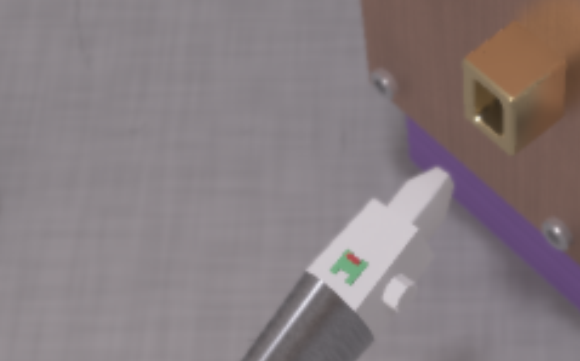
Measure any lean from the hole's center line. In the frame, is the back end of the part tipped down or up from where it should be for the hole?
down
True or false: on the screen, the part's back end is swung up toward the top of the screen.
False
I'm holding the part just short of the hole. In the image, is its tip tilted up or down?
Up
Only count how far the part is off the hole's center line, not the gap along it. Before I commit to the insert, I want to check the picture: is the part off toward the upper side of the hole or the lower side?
It's off toward the lower side in the picture.
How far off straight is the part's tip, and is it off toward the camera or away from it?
8°, toward the camera
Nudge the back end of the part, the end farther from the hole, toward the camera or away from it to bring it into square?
Toward the camera
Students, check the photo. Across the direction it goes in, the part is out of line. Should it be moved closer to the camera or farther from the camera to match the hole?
Farther
